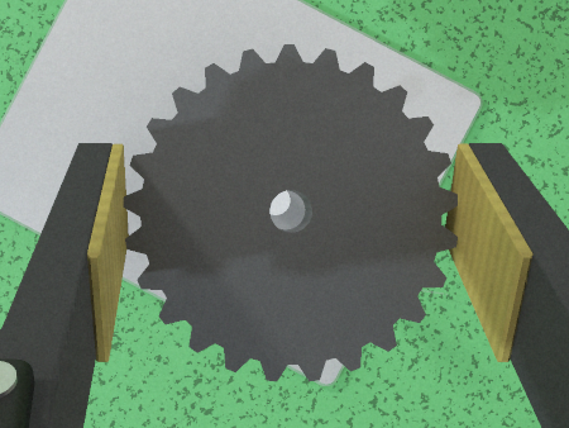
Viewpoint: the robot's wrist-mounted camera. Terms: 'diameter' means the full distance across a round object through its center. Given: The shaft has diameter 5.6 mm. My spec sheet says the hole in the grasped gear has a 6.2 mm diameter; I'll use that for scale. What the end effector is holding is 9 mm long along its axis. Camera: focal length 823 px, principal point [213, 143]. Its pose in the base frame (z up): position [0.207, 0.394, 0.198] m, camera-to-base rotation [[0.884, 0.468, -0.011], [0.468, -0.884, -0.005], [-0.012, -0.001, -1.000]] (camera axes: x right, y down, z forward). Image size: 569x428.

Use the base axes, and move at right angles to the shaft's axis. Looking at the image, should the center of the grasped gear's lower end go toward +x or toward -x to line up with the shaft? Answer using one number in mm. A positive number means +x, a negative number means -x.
0.1
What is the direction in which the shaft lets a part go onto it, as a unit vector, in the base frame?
[0.00, 0.00, -1.00]
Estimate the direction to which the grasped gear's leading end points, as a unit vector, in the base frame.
[0.02, -0.06, -1.00]
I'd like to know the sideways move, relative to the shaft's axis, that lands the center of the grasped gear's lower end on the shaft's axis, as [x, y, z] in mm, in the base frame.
[0.1, -0.2, 0.0]
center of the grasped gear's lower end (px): [285, 209]
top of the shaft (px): [275, 200]
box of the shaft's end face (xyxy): [260, 185, 290, 215]
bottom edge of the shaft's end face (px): [275, 215]
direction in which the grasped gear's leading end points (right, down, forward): [0.00, 0.06, 1.00]
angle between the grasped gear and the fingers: 31.0 degrees
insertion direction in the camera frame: [0.01, 0.00, 1.00]
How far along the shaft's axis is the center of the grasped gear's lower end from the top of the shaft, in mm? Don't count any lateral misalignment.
Unclear when looking along the axis: probably 17 to 34 mm. A look from the side would settle it.
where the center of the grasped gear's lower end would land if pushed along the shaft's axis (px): [275, 199]
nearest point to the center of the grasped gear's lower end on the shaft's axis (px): [285, 211]
